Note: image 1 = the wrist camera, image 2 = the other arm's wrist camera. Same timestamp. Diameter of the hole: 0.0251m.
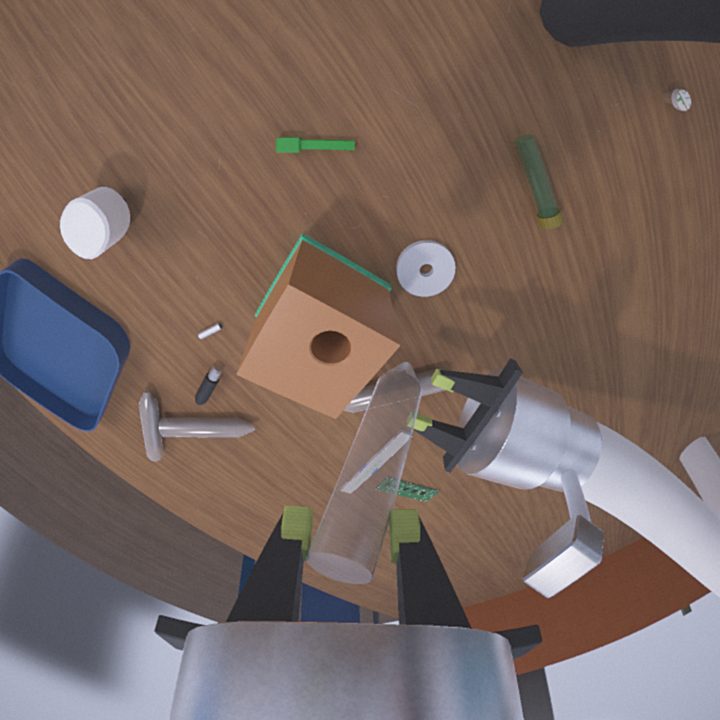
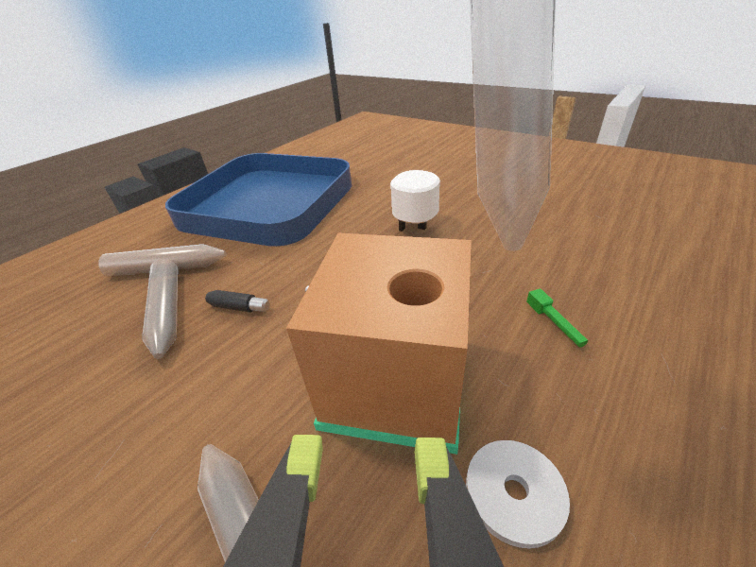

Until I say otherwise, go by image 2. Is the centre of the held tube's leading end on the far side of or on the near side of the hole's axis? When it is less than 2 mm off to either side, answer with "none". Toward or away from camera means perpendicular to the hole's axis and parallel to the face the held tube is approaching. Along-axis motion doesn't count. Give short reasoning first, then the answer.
Image 2: tip at (513, 248), hole at (415, 286)
Image 1: tip at (406, 366), hole at (330, 348)
Let g be the gap along the axis, d the offset away from image 2's camera, and s the offset to the right in image 2
s ≈ 36.4 mm
In image 2 it looks 12.6 mm out along the axis: 0.76 g + 0.64 d - 0.09 s = 12.6
In image 1 it looks 38.3 mm across the axis (right is positive): -0.88 d + 0.48 s = 38.3
Solving: g = 40.8 mm, d = -23.7 mm
=> near side
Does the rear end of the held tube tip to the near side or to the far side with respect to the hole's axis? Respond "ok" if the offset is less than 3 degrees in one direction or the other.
far side
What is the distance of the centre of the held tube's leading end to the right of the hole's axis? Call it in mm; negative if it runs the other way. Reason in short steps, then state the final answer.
Tip at (513, 248), hole at (415, 286)
Gap along the axis ≈ 40.5 mm
Pushed straight in, it lands at (497, 330)
Its miss has a component of 84.3 px right
Scale that way ≈ 2.31 px/mm
Offset = 84.3 / 2.31 = 36.5 mm
=> 36.5
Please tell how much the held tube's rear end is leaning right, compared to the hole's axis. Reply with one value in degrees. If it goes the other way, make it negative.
-8
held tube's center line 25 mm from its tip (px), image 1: (396, 397)
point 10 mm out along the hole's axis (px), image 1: (330, 358)
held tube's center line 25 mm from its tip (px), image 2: (512, 171)
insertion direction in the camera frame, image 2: [0.07, 0.77, 0.64]
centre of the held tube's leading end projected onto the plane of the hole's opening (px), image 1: (397, 323)
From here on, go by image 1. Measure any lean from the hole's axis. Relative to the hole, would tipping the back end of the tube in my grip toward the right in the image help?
Yes
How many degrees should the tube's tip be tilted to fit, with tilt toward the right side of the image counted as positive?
-17°
